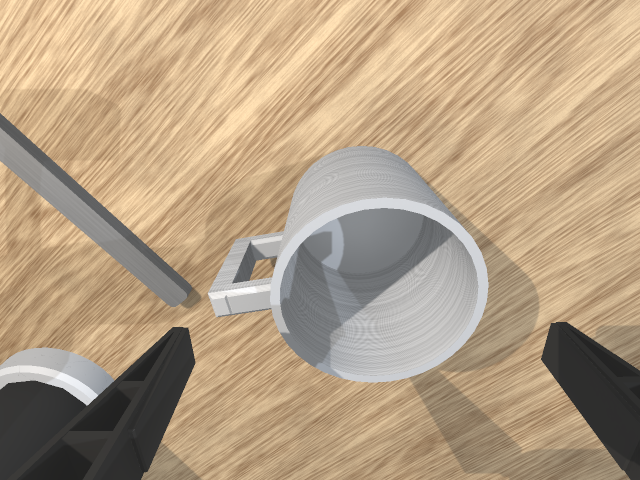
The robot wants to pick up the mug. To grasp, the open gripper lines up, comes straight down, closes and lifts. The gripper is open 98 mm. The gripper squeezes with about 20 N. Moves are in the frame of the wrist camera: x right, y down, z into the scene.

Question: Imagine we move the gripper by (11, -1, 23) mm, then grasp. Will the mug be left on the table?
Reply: Yes.

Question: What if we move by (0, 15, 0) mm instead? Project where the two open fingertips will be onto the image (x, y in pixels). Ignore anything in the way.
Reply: (192, 398) and (545, 395)

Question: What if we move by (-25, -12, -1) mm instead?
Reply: (101, 301) and (454, 296)

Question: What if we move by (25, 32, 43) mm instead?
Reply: (291, 395) and (542, 393)
